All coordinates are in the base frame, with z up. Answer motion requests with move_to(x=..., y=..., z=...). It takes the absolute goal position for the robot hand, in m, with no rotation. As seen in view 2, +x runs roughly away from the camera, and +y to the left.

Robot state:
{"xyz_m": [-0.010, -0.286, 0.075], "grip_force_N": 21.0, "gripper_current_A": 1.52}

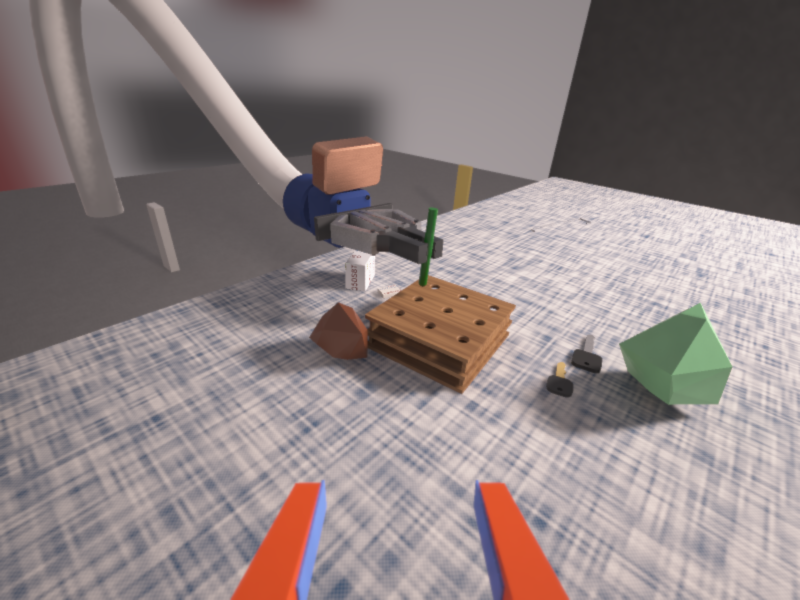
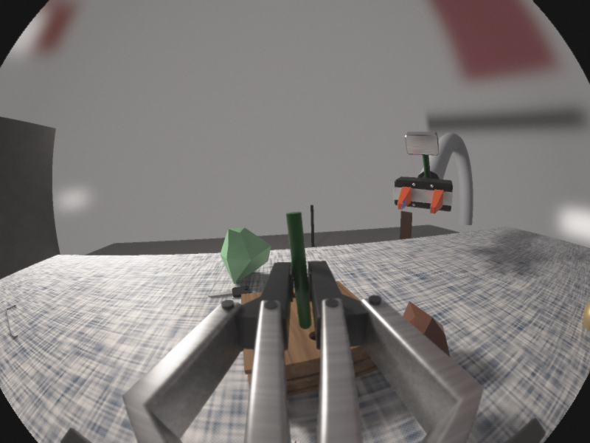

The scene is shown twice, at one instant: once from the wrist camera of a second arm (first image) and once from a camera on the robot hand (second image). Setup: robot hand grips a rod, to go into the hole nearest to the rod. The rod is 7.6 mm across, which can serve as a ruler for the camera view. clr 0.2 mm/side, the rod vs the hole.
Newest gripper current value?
1.52 A
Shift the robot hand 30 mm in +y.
move_to(x=-0.010, y=-0.256, z=0.075)
